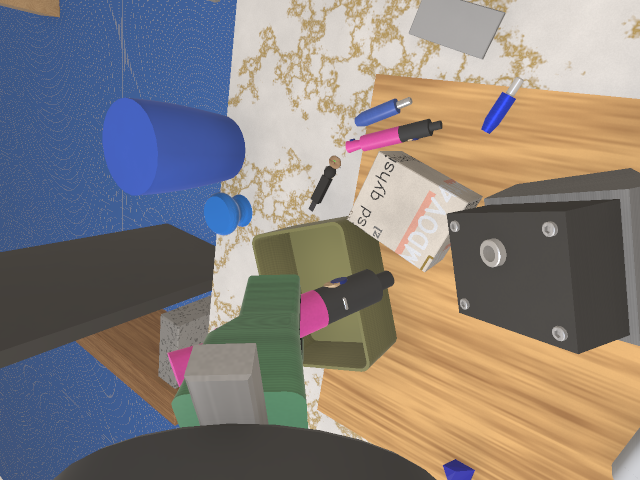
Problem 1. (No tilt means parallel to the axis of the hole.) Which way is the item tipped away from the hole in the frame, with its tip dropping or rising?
rising

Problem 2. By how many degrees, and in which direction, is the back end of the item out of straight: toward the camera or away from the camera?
9°, toward the camera

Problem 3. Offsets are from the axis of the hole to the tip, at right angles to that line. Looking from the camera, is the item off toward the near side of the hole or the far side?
Far side
